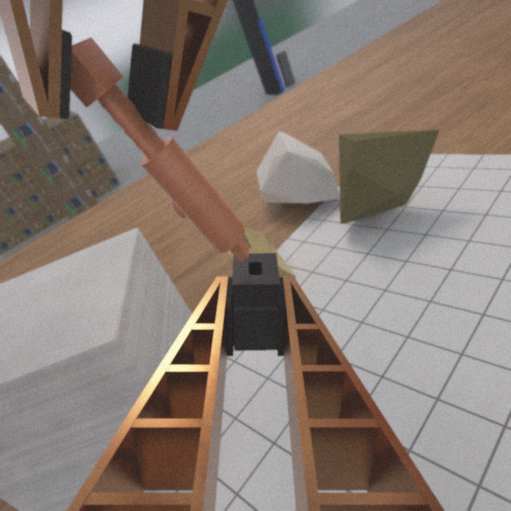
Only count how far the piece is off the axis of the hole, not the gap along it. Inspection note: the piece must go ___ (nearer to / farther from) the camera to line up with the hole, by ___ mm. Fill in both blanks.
Farther from, 2.0 mm
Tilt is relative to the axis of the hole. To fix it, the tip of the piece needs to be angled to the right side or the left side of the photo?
It needs to be angled to the left side.
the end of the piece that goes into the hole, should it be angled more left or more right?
left
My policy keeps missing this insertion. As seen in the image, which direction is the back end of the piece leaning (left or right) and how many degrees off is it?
Left, 35 degrees
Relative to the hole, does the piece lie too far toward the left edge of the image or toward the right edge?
It lies too far toward the left edge.
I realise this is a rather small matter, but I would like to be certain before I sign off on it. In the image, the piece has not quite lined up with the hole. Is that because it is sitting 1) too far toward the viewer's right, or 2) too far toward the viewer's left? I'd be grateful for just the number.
2
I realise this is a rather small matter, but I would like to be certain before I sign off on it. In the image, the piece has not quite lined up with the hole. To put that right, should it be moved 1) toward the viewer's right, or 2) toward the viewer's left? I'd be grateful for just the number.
1
